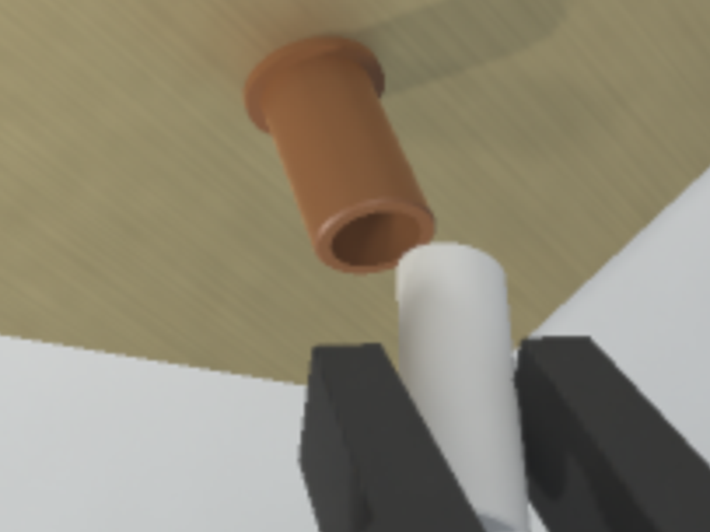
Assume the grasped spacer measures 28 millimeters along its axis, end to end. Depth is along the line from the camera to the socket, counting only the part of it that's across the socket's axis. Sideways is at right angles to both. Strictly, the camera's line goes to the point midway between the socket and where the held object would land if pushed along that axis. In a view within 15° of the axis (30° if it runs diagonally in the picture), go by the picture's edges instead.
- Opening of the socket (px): (375, 239)
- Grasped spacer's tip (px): (450, 275)
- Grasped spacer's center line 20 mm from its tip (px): (461, 454)
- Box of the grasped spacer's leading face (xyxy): [397, 242, 505, 306]
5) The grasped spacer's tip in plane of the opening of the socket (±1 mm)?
No
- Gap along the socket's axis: 14.4 mm
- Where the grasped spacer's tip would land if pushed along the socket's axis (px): (400, 166)
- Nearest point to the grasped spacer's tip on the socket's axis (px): (421, 347)
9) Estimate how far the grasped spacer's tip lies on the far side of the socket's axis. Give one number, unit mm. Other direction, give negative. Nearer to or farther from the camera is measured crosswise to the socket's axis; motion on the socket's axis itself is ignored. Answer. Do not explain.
-11.8
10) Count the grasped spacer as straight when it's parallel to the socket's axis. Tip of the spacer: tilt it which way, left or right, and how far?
17° to the left
